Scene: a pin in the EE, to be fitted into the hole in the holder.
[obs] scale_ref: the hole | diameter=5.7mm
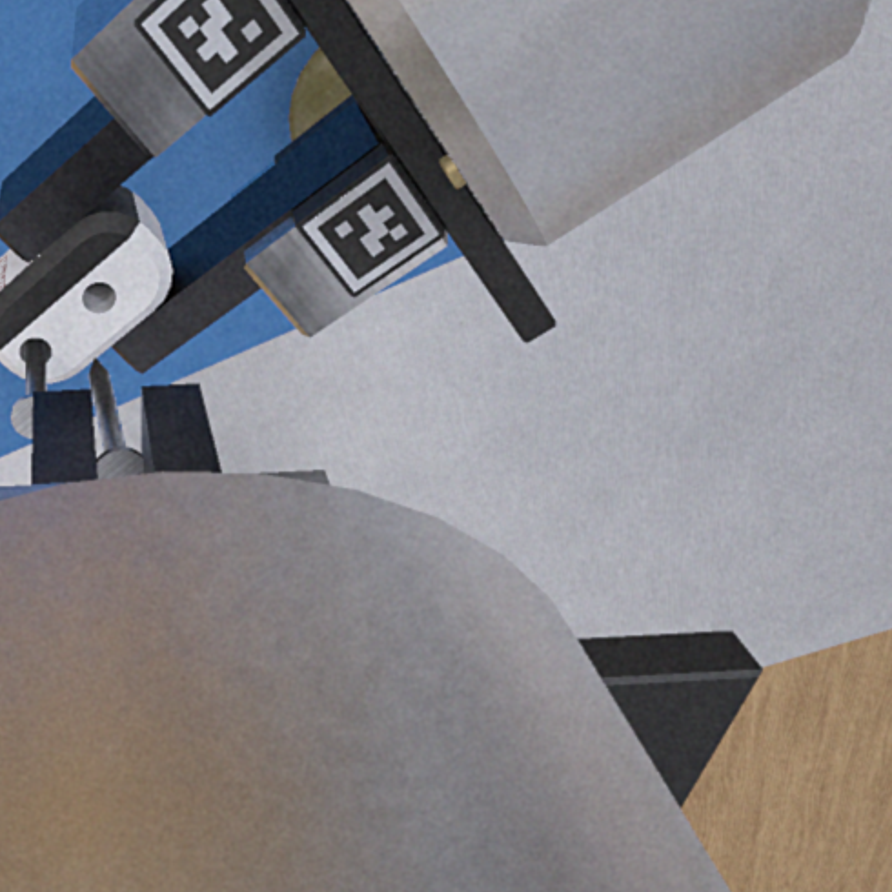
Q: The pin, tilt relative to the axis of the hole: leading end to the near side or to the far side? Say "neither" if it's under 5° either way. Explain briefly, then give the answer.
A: If it were straight, the pin would be seen about 30° from end-on
It's seen about 32° from end-on
Its tail end leans 32 - 30 = 2° to the far side, so its leading end points to the near side
Answer: neither

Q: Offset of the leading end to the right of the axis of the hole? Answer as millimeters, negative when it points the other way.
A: -1.9

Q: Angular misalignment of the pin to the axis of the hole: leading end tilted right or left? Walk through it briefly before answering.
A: Leading end at (95, 359)
30 mm back along its center line: (118, 466)
If it were straight, that would be at (106, 461)
The difference has a component of 11.7 px right
At about 6.85 px/mm, that's 11.7 / 6.85 = 1.7 mm
Its tail end leans asin(1.7 / 30) = 3° that way, so its leading end points left
Answer: Left

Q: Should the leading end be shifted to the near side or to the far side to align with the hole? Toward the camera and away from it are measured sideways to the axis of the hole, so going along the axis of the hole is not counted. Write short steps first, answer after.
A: Leading end at (95, 359), hole at (99, 297)
Gap along the axis ≈ 3.0 mm
Pushed straight in, it lands at (94, 350)
Its miss has a component of 51.5 px to the far side
Scale that way ≈ 5.31 px/mm
Offset = 51.5 / 5.31 = 9.7 mm
Answer: Near side
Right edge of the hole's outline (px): (116, 295)
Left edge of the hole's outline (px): (82, 300)
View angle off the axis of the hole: 26°
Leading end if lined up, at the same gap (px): (100, 306)
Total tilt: 4°
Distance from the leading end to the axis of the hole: 9.9 mm
